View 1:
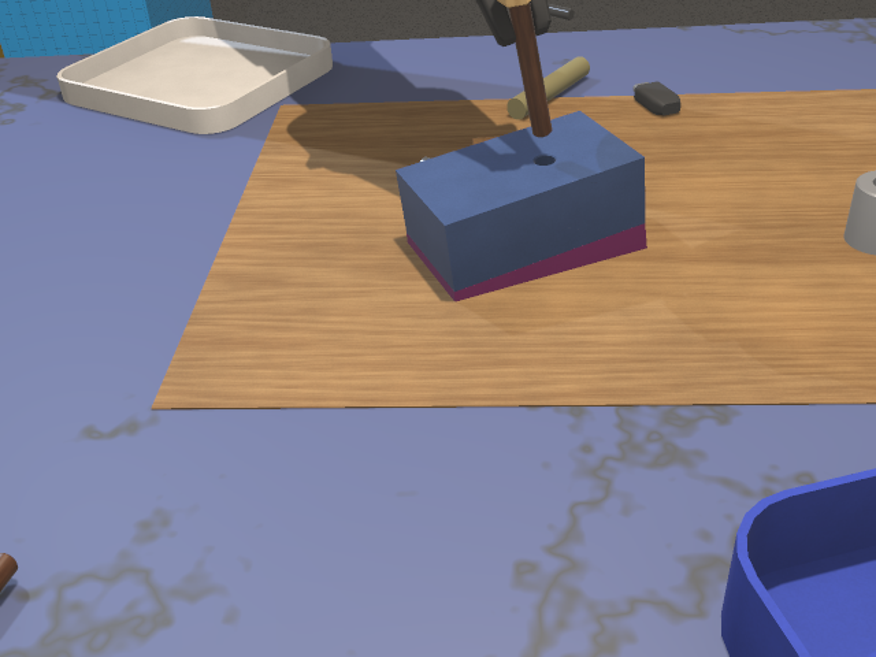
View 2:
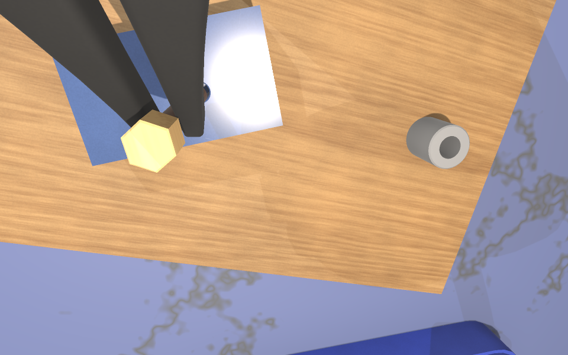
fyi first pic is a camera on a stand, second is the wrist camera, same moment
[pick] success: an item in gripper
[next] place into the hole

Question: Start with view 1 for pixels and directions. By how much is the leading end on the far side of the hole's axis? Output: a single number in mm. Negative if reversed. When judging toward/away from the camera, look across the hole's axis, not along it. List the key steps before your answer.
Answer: Leading end at (542, 133), hole at (544, 159)
Gap along the axis ≈ 12.0 mm
Pushed straight in, it lands at (544, 159)
Its miss has a component of 0.8 px away from the camera
Scale that way ≈ 1.17 px/mm
Offset = 0.8 / 1.17 = 0.7 mm
So: +0.7

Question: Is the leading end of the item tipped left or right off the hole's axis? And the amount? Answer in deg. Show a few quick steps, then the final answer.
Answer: Leading end at (542, 133)
50 mm back along its center line: (521, 19)
If it were straight, that would be at (534, 12)
The difference has a component of 12.7 px left
At about 2.69 px/mm, that's 12.7 / 2.69 = 4.7 mm
Its rear end leans asin(4.7 / 50) = 5° that way, so its leading end points right
So: 5° right

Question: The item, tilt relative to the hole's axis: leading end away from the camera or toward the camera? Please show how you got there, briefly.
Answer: If it were straight, the item would be seen about 63° from end-on
It's seen about 58° from end-on
Its rear end leans 63 - 58 = 5° toward the camera, so its leading end points away from the camera
So: Away

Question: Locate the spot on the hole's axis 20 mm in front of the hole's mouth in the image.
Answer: (541, 115)

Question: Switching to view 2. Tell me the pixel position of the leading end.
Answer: (197, 94)

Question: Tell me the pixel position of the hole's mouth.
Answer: (199, 92)

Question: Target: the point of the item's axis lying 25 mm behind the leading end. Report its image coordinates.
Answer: (184, 108)

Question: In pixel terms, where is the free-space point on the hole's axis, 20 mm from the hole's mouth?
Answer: (196, 99)

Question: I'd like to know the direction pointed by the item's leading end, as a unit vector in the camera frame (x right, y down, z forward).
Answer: [-0.01, -0.38, 0.93]

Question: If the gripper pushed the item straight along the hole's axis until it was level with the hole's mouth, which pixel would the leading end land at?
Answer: (199, 90)
